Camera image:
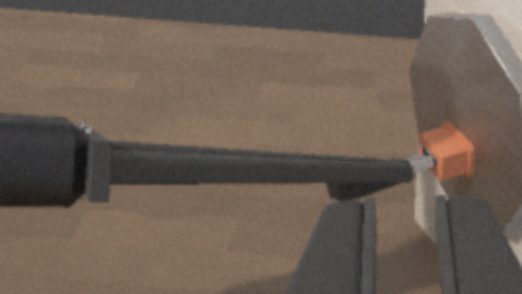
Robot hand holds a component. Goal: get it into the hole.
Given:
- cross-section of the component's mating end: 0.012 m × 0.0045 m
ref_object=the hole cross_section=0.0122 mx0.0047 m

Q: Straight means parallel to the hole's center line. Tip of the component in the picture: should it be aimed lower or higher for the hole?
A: lower
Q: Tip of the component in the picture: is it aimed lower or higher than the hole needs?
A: higher
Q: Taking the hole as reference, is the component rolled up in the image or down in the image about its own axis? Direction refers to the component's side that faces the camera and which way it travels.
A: up
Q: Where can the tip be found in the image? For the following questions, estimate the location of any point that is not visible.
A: (426, 160)
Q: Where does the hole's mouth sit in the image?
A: (429, 157)
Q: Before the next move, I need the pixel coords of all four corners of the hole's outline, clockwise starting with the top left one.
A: (423, 145), (436, 160), (436, 169), (422, 154)
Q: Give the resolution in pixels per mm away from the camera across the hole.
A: 1.0
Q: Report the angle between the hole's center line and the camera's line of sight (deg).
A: 65°
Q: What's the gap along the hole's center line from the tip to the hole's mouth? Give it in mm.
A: 2 mm
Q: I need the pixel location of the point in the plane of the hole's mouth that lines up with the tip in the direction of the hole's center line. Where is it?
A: (430, 158)
